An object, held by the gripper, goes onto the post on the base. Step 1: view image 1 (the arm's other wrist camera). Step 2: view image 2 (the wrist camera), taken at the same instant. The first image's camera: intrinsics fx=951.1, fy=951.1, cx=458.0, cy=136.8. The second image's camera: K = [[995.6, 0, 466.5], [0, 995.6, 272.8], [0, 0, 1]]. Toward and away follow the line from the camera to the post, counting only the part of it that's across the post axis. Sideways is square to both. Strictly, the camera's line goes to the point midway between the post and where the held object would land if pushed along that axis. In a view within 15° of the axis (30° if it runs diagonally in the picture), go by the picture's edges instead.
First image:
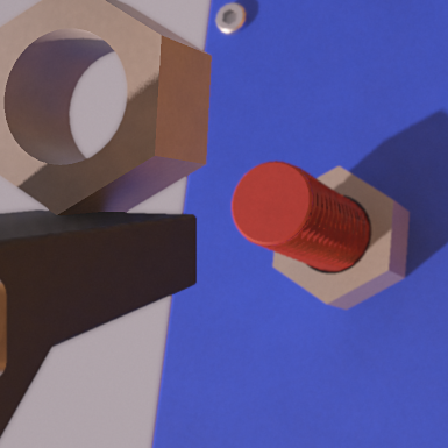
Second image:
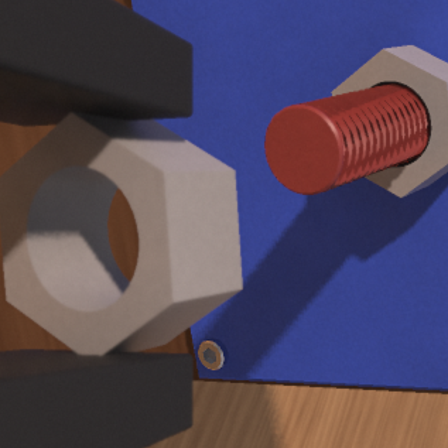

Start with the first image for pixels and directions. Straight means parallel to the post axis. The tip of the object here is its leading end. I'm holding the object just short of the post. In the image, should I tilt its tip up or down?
Down
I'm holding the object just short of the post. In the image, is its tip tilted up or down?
Up
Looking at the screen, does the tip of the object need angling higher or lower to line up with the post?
Lower
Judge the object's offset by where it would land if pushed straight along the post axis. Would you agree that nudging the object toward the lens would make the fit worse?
No
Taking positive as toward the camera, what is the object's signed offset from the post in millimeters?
-4 mm
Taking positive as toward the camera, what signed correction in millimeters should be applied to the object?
+4 mm
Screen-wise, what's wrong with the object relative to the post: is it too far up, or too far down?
It's too far up on the screen.
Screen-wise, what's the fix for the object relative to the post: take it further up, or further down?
Take it further down on the screen.
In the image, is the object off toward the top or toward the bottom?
Top
